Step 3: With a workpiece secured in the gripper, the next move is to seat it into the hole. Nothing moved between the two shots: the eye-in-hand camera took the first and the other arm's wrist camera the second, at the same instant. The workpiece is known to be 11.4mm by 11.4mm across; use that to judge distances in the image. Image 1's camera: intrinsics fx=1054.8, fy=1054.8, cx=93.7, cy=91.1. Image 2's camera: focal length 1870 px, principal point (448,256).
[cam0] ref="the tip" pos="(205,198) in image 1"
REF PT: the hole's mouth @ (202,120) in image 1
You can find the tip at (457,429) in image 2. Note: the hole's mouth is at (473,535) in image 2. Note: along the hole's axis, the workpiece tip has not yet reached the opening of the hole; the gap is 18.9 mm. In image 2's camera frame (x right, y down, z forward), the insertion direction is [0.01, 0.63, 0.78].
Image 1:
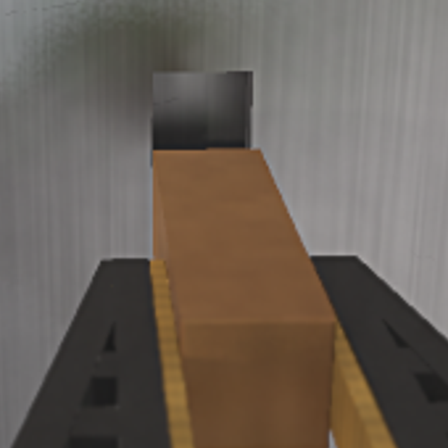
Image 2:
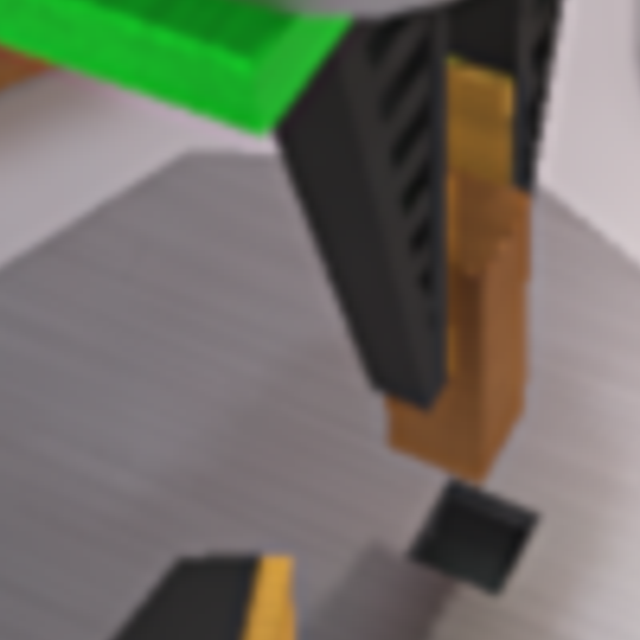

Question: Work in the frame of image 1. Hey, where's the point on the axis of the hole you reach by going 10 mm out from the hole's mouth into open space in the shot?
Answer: (210,147)
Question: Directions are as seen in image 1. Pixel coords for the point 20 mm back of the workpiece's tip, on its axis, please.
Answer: (228,284)
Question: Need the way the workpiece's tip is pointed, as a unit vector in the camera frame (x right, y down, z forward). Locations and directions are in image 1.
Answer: [0.00, -0.29, 0.96]
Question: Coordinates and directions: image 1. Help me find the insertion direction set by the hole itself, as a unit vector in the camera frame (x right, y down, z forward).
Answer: [0.00, -0.29, 0.96]
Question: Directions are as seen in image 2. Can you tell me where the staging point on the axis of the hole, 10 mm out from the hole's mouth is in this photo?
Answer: (473,490)
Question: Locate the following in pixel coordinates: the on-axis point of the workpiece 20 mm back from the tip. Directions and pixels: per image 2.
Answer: (455,320)
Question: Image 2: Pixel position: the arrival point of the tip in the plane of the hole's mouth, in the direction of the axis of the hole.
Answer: (459,517)
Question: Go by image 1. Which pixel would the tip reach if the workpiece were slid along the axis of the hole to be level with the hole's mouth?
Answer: (189,140)
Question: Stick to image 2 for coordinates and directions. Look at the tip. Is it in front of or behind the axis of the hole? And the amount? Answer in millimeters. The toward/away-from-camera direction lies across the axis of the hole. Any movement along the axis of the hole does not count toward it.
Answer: Behind, 3 mm
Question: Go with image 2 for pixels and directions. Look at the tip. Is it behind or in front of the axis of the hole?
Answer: Behind
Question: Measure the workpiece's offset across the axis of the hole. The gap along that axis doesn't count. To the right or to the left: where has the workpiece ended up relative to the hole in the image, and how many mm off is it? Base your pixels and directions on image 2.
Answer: To the left, 2 mm
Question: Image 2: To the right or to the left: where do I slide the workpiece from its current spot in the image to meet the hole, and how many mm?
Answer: To the right, 2 mm
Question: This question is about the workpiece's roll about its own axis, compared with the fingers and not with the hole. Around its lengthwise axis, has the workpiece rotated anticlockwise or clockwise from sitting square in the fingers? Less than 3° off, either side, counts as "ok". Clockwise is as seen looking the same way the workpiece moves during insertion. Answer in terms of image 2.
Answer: ok
